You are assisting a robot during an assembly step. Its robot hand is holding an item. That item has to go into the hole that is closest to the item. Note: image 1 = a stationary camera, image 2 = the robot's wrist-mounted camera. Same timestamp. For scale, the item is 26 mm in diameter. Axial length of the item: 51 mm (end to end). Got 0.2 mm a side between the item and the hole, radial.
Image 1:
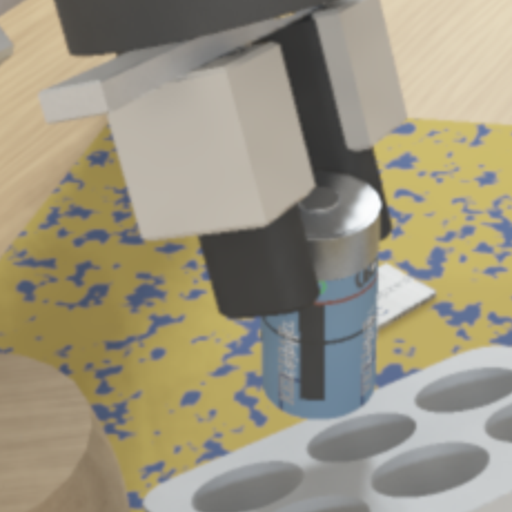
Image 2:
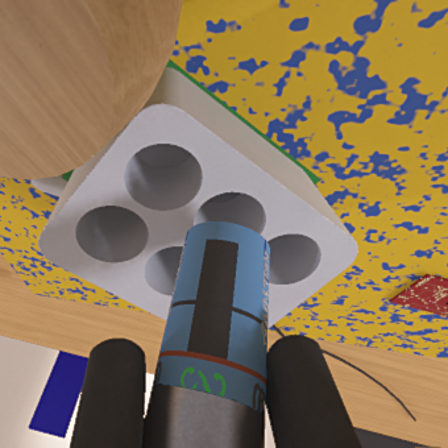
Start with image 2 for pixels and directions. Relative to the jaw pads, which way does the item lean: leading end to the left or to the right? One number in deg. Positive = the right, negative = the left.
14
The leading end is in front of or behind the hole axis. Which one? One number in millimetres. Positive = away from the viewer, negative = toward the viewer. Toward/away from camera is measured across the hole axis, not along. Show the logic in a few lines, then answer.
Image 2: leading end at (226, 243), hole at (230, 222)
Image 1: leading end at (318, 382), hole at (361, 436)
Let g be the gap along the axis, d the offset away from image 2's camera, and s the offset to the right in image 2
s ≈ -2.7 mm
In image 2 it looks 5.9 mm out along the axis: 0.65 g + 0.76 d + 0.01 s = 5.9
In image 1 it looks 14.3 mm out along the axis: 0.93 g - 0.08 d + 0.36 s = 14.3
Solving: g = 15.9 mm, d = -5.8 mm
=> -5.8
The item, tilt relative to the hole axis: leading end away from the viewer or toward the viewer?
toward
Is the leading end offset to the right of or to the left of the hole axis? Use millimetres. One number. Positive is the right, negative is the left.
-2.7
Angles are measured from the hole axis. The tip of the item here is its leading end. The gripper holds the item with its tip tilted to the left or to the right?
The tip is tilted to the right.
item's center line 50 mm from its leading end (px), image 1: (318, 203)
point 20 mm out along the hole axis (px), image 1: (341, 357)
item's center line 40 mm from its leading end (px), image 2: (206, 406)
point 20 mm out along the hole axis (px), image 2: (241, 265)
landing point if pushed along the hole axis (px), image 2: (219, 211)
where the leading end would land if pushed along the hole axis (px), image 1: (335, 445)
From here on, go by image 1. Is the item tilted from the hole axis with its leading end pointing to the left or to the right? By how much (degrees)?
left, 11 degrees
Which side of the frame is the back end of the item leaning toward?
Right
